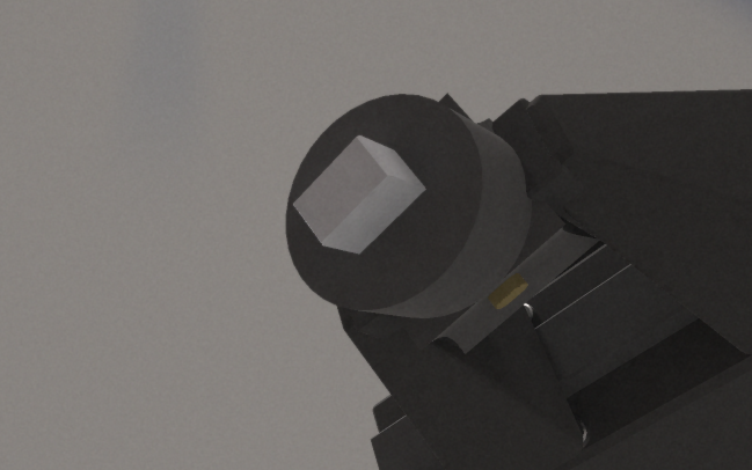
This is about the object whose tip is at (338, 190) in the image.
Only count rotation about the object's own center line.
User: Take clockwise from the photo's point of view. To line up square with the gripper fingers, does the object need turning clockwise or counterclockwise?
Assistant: Clockwise

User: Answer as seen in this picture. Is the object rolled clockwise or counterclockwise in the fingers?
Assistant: Counterclockwise
